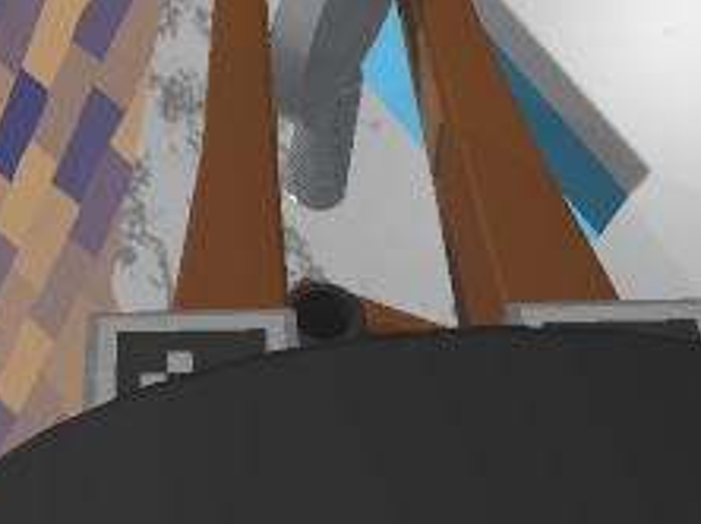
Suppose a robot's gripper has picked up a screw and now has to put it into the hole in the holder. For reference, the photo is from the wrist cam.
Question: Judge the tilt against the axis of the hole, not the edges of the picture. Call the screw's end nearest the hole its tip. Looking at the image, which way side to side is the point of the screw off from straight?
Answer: Left
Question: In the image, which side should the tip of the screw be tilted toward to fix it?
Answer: Right
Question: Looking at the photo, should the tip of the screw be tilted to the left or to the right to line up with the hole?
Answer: To the right.
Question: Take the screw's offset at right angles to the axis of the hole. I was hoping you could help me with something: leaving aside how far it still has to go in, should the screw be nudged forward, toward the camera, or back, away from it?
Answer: back
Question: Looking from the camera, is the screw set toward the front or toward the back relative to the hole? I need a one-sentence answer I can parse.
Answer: It is set toward the front.
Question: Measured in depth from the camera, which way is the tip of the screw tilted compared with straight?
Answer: Toward the camera
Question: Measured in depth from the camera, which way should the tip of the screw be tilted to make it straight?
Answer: Away from the camera
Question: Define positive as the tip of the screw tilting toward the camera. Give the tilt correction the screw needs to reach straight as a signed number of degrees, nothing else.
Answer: -2
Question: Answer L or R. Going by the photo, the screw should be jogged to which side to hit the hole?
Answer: R
